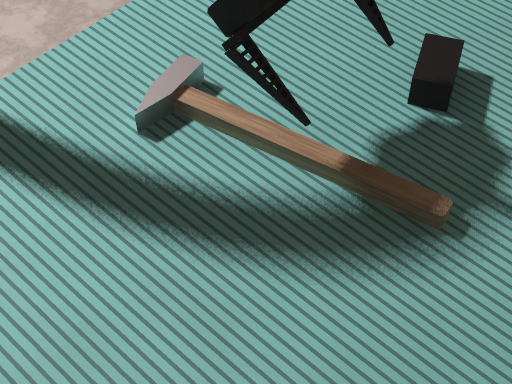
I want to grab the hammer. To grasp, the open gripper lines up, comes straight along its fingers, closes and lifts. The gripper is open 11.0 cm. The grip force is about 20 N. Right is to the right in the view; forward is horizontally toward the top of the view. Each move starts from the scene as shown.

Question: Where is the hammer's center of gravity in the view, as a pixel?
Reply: (191, 98)

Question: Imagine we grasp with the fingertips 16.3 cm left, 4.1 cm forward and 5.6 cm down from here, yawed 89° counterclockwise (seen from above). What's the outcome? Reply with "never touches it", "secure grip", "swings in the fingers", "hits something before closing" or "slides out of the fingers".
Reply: secure grip

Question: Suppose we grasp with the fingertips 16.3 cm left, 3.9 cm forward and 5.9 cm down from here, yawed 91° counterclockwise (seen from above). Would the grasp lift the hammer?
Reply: Yes.
